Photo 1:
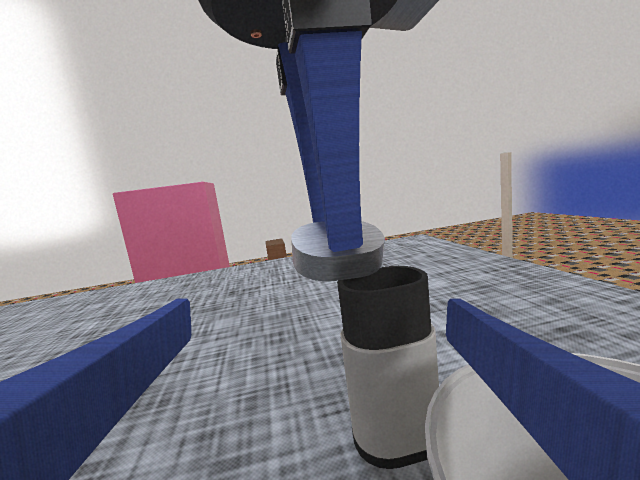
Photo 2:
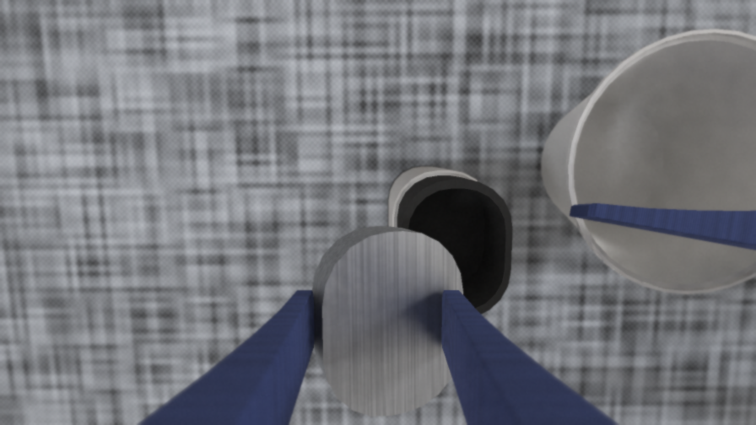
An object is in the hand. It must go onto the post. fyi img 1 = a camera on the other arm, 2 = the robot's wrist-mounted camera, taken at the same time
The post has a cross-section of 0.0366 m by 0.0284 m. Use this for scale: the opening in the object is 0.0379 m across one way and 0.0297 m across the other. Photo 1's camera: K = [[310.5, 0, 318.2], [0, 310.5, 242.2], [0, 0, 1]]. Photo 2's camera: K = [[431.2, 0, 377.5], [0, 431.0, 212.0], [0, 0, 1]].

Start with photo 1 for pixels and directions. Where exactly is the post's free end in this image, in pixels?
x=381, y=277

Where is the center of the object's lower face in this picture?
x=337, y=259

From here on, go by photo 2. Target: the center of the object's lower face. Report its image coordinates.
x=378, y=308

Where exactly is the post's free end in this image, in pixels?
x=456, y=251

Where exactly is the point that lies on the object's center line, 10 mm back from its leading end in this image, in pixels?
x=393, y=321

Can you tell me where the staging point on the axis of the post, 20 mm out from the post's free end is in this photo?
x=473, y=271

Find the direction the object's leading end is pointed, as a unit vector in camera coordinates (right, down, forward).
[-0.33, -0.07, 0.94]

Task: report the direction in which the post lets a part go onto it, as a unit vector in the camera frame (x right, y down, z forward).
[0.00, -0.13, 0.99]

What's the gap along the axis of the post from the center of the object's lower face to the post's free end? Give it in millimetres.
5.8 mm

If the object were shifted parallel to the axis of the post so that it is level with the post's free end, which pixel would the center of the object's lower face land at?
x=378, y=301

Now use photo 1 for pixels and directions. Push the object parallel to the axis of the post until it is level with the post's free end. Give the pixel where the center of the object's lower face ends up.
x=338, y=271

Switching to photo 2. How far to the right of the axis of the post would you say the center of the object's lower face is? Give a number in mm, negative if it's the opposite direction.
-23.1

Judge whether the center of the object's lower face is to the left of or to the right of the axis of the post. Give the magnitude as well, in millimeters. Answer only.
23.1 mm left

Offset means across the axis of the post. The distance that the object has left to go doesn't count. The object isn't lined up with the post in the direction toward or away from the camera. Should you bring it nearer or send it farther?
Nearer

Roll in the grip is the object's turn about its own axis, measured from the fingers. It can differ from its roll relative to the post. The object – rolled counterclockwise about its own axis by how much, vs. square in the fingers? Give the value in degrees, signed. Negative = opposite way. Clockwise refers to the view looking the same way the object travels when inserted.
1

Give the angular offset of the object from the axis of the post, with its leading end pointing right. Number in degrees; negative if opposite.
-19

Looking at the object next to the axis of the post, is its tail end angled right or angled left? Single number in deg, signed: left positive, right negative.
-19
